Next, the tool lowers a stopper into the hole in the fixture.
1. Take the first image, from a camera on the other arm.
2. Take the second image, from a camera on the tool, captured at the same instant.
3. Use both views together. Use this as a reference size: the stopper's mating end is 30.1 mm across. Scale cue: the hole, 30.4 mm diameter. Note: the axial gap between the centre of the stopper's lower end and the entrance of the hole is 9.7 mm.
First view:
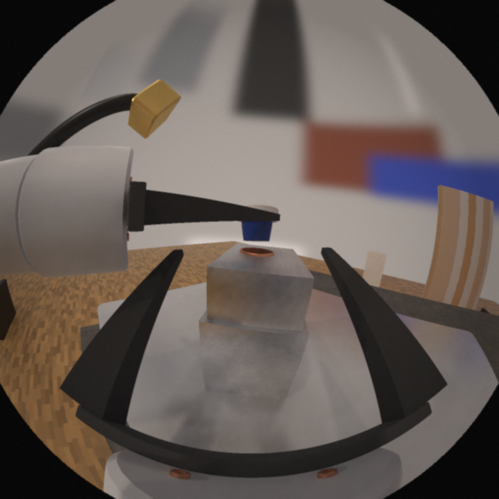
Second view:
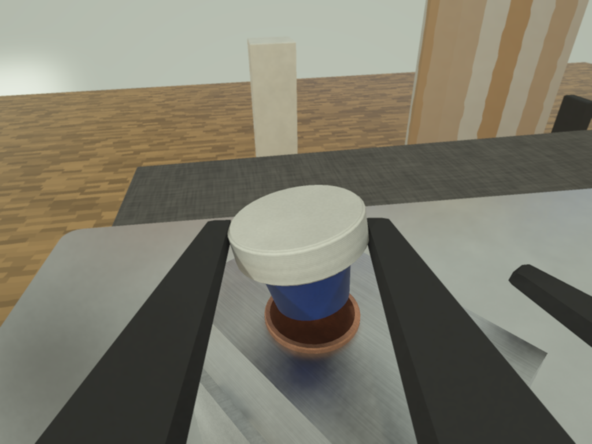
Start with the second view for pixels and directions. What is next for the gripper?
Tilt the stopper's rear end 10 degrees right and 4 degrees toward the camera, pivoting on its bottom. Shift the stopper 2.0 mm away from the camera. Then guide it straight in.
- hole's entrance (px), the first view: (257, 250)
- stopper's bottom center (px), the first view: (256, 240)
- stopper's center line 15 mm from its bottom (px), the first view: (256, 225)
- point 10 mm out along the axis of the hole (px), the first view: (258, 240)
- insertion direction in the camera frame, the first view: [-0.08, 0.98, 0.18]
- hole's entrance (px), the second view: (312, 310)
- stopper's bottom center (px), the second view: (312, 294)
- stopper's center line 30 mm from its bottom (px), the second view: (295, 217)
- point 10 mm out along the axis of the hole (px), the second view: (312, 289)
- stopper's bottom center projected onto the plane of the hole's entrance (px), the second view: (312, 314)
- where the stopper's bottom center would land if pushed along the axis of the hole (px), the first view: (255, 250)
